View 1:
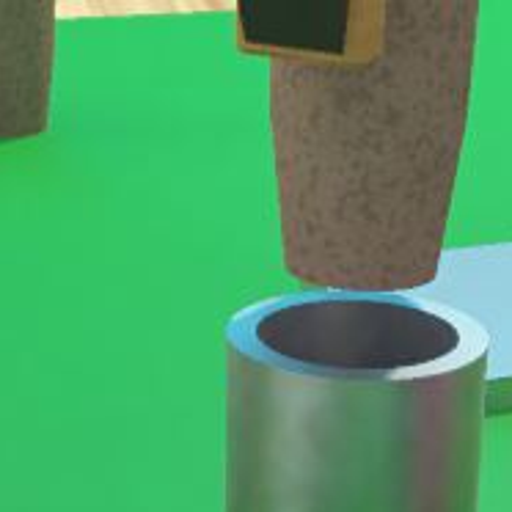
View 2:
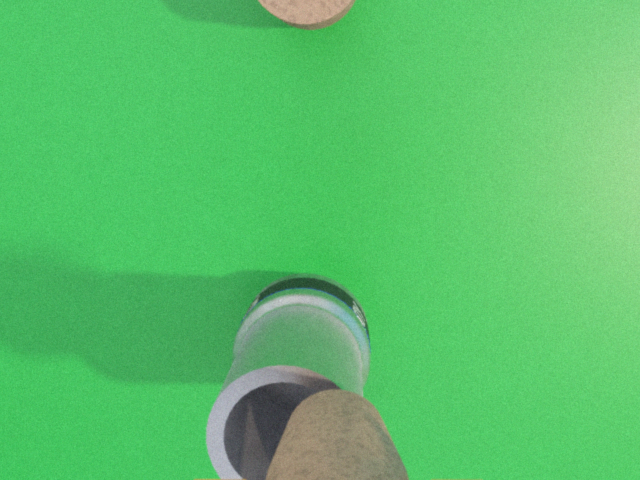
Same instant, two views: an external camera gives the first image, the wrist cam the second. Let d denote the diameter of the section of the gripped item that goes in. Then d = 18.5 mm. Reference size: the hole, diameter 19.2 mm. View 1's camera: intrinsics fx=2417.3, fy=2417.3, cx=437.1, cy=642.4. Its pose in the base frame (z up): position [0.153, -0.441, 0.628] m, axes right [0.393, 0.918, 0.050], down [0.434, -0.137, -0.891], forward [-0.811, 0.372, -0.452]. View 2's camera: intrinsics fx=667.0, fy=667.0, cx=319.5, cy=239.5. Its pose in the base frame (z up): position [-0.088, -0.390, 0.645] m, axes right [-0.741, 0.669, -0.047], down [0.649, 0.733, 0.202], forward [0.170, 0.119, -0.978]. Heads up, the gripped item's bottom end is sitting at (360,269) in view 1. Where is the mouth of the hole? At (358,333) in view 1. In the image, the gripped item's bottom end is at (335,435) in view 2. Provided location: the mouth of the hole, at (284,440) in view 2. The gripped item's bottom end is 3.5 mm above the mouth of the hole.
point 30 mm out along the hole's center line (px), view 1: (369,10)
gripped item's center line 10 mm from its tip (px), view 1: (366,166)
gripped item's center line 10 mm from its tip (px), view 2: (336,472)
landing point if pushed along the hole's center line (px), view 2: (336,424)
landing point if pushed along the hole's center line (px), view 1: (359,303)
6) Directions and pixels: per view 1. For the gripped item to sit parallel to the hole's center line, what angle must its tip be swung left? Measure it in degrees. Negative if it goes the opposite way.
-1
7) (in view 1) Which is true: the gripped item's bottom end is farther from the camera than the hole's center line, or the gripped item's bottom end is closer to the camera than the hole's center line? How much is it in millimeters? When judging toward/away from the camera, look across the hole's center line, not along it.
8.5 mm farther
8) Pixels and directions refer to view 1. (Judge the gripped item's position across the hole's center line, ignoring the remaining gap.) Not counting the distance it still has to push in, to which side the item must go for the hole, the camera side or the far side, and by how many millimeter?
To the camera side, 8.5 mm.
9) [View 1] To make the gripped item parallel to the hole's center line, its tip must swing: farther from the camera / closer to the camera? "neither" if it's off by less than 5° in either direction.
neither
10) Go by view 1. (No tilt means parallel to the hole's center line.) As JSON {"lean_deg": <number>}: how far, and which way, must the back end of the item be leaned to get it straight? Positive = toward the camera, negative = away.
{"lean_deg": 2}
